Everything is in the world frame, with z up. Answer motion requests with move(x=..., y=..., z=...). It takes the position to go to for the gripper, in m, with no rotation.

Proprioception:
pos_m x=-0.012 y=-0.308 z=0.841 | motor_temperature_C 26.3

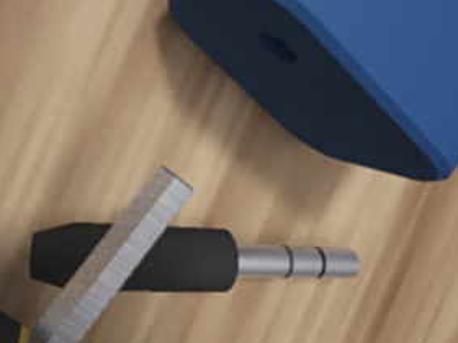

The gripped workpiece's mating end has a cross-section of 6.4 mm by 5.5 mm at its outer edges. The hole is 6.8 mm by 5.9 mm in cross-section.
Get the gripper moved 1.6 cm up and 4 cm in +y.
move(x=-0.012, y=-0.268, z=0.857)
